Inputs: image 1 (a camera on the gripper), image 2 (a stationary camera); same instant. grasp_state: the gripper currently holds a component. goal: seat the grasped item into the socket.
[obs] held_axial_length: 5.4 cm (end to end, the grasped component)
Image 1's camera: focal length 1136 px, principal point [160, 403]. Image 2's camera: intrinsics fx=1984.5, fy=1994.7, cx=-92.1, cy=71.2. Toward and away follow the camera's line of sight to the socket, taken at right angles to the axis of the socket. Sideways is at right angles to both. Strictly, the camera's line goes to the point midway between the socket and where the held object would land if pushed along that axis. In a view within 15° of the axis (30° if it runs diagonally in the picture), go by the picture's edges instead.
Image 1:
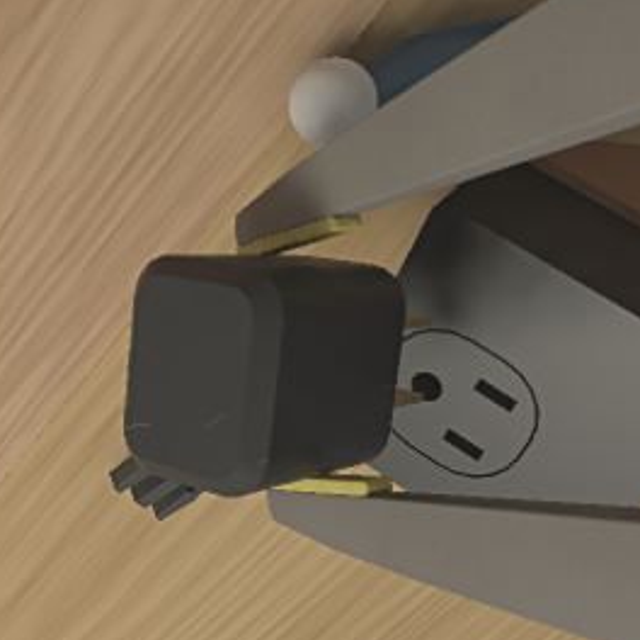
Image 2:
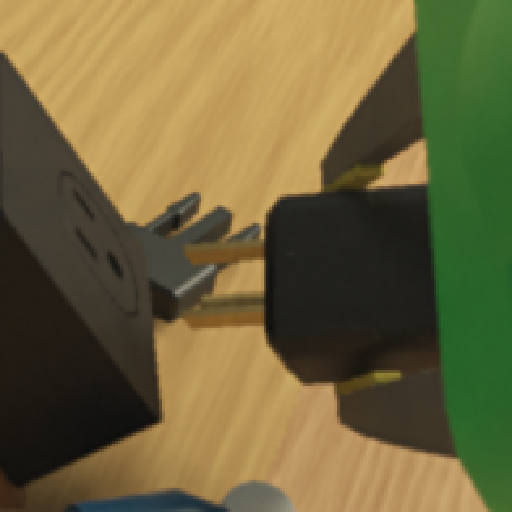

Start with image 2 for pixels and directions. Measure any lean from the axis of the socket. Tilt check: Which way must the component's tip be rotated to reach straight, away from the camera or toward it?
The tip must be rotated 4° toward the camera.
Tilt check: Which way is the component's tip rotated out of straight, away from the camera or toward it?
The tip is rotated 4° away from the camera.
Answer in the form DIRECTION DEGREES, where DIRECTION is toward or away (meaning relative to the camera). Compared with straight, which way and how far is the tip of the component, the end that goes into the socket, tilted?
away 4
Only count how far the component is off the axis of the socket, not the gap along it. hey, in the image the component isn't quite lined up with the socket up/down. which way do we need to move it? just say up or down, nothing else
up
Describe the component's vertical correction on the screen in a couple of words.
Move it up
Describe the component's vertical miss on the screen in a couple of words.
Too far down
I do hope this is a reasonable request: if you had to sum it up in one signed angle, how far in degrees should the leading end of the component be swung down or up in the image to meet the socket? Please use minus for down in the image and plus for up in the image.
-21°
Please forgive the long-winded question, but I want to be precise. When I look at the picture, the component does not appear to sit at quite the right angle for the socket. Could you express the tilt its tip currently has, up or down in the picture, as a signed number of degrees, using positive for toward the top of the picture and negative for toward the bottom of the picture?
+21°
